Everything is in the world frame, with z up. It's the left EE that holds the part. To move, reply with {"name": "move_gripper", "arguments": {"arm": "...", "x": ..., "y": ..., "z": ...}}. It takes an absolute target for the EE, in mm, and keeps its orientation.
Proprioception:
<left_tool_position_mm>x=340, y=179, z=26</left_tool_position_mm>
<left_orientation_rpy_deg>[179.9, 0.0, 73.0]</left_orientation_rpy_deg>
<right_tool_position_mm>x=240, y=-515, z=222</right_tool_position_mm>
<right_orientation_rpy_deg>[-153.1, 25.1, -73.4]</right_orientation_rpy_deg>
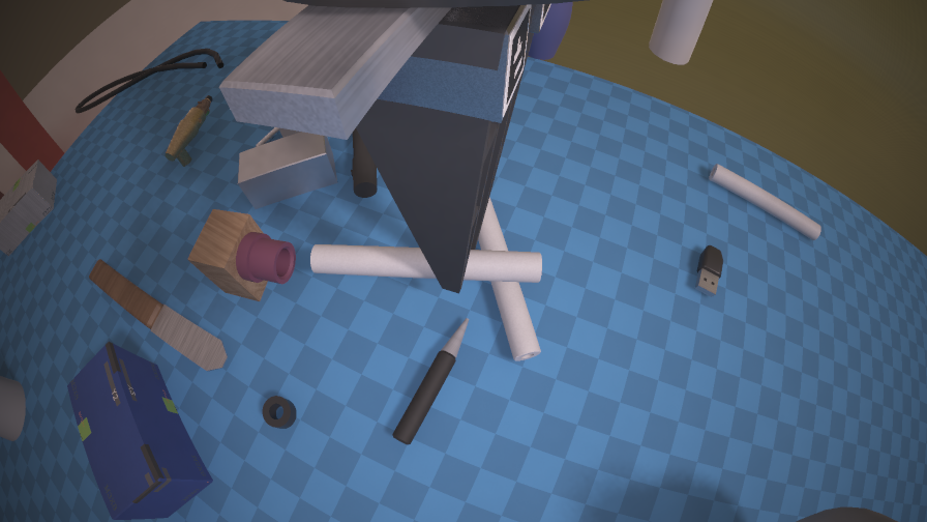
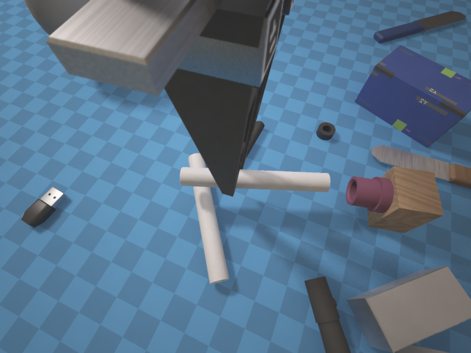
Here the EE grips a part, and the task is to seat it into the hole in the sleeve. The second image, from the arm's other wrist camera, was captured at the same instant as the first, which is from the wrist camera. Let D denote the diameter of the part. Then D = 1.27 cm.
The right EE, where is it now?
x=240, y=-515, z=222
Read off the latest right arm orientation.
[-153.1, 25.1, -73.4]
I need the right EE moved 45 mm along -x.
{"name": "move_gripper", "arguments": {"arm": "right", "x": 195, "y": -515, "z": 222}}
